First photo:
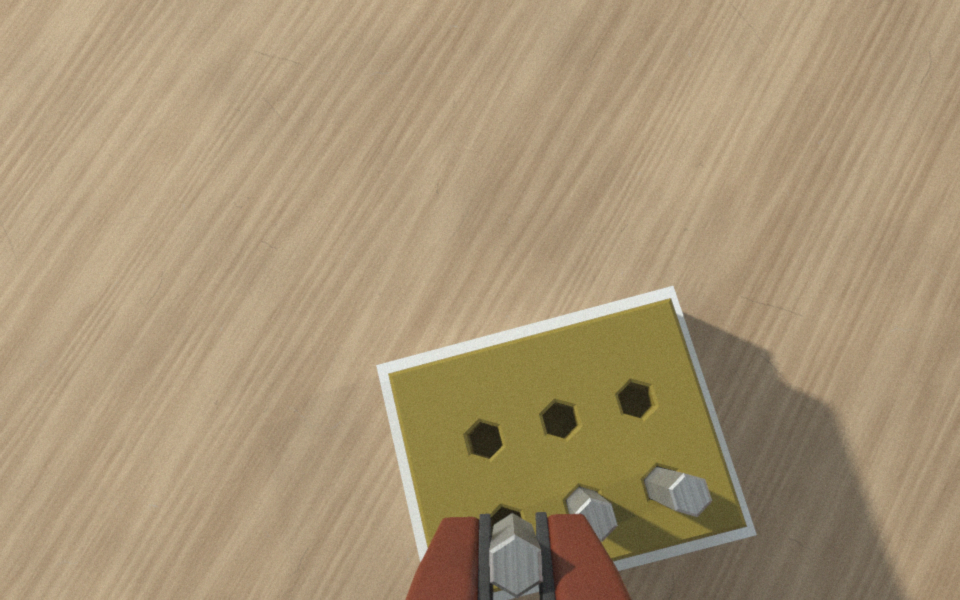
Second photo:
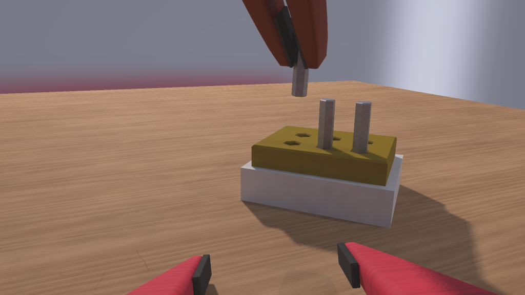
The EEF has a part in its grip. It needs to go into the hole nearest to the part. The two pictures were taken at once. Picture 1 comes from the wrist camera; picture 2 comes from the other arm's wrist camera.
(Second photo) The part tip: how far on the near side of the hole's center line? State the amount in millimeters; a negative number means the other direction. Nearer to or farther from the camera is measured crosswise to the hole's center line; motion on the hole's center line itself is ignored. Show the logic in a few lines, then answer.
Tip at [299, 96], hole at [292, 143]
Gap along the axis ≈ 25.6 mm
Pushed straight in, it lands at [297, 143]
Its miss has a component of 0.1 px to the far side
Scale that way ≈ 0.48 px/mm
Offset = 0.1 / 0.48 = 0.2 mm
Final answer: -0.2
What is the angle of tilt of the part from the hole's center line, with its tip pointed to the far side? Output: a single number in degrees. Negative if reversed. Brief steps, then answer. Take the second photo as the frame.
If it were straight, the part would be seen about 82° from end-on
It's seen about 82° from end-on
Its rear end leans 82 - 82 = 0°
Final answer: 0
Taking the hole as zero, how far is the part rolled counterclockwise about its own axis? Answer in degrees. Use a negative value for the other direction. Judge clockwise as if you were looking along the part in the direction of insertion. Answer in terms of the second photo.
-13
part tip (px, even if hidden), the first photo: [513, 535]
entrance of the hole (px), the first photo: [506, 526]
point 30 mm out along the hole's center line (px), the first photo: [501, 548]
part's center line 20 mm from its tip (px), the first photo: [514, 551]
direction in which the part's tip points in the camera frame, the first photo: [0.04, 0.23, 0.97]
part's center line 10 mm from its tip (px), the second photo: [300, 76]
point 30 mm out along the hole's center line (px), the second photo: [294, 87]
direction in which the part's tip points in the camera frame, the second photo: [-0.05, 0.96, 0.27]
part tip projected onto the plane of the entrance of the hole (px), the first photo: [515, 519]
